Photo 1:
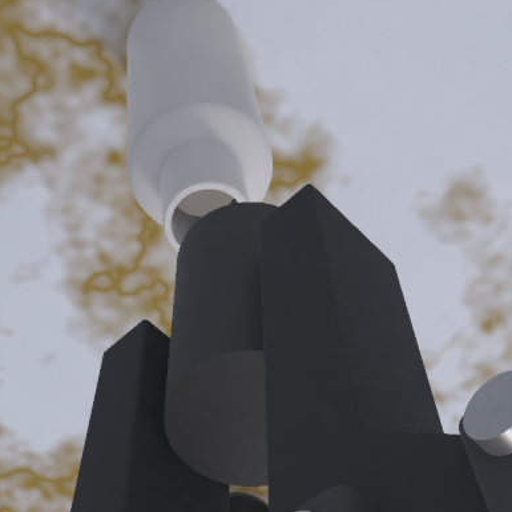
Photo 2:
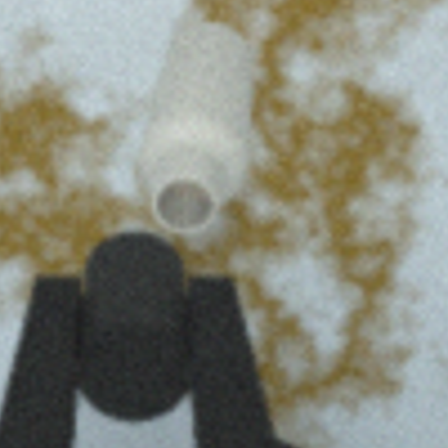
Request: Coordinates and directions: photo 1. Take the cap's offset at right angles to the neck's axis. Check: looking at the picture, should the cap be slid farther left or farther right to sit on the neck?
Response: Farther left
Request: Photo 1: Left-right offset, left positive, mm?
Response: -3.9 mm
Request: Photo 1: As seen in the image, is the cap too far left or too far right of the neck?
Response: Too far right
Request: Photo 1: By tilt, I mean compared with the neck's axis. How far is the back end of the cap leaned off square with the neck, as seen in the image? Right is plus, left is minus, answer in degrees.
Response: -5°
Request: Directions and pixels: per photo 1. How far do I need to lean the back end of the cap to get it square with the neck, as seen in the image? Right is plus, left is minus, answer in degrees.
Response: 5°
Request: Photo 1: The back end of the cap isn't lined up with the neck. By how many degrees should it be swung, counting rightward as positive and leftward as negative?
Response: +5°
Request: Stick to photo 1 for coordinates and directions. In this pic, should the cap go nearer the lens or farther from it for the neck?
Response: Farther
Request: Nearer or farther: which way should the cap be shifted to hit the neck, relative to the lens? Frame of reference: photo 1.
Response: Farther
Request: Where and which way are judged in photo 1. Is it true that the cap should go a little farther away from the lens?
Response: Yes
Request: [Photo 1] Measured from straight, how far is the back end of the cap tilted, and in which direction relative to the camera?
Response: 4°, away from the camera
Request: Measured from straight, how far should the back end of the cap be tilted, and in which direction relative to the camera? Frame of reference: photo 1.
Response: 4°, toward the camera
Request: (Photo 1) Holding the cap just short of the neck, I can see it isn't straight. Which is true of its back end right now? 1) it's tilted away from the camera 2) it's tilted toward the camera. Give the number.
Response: 1
